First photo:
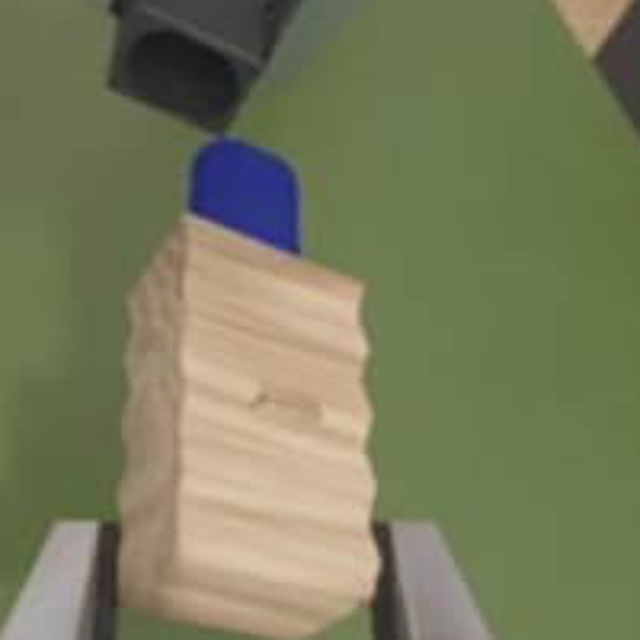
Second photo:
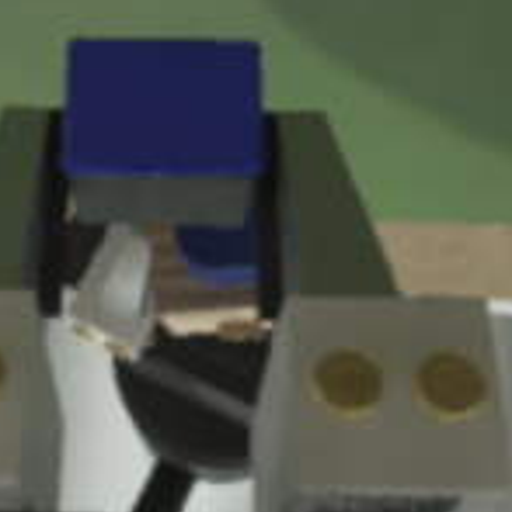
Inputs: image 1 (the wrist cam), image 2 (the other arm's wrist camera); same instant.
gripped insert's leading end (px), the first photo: (244, 174)
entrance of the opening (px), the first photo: (182, 76)
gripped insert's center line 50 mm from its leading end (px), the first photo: (244, 478)
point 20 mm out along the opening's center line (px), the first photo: (171, 167)
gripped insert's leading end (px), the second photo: (231, 231)
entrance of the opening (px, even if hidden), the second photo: (161, 167)
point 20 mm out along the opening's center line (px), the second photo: (161, 206)
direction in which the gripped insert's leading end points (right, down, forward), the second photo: [-0.11, -0.22, -0.97]
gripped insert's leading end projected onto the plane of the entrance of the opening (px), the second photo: (242, 196)
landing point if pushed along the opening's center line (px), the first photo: (251, 84)

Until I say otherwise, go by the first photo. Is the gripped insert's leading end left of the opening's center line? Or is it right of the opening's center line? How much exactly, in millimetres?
right, 11 mm

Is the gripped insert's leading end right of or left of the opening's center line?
right

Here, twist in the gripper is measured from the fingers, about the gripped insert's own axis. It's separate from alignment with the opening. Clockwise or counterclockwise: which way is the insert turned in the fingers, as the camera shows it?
clockwise

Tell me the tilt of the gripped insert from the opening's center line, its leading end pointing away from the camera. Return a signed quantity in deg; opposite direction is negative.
-4.4

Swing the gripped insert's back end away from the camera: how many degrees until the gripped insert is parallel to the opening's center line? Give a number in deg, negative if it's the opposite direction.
-4.4

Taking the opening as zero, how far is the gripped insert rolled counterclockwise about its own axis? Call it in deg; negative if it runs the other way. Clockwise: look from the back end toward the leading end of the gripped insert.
-4.5

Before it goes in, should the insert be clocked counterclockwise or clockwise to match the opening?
counterclockwise

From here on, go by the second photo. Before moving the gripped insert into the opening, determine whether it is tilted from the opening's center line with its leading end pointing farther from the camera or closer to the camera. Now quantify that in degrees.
closer, 3.6°

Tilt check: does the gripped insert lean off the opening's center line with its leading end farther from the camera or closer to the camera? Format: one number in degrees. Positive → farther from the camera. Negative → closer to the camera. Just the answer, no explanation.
-3.6

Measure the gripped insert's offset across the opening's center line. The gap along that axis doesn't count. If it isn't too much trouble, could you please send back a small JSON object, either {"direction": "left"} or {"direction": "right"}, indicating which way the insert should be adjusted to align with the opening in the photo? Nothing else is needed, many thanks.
{"direction": "left"}

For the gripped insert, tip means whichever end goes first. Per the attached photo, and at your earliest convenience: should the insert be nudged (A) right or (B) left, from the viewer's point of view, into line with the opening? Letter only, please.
B
